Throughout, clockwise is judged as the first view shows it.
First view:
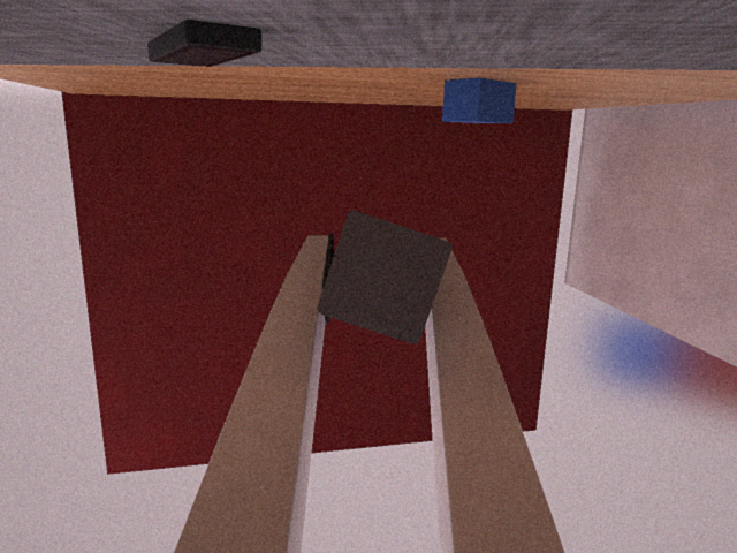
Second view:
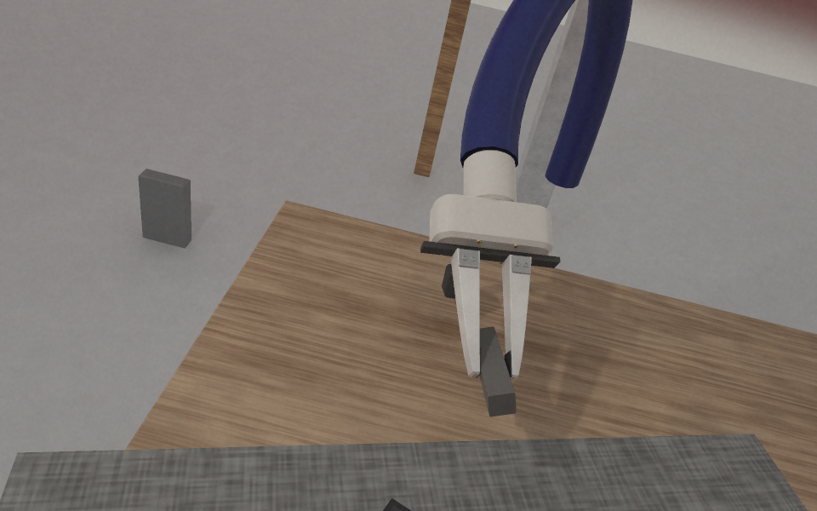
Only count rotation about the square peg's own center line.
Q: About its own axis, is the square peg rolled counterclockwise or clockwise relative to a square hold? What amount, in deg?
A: 17° clockwise
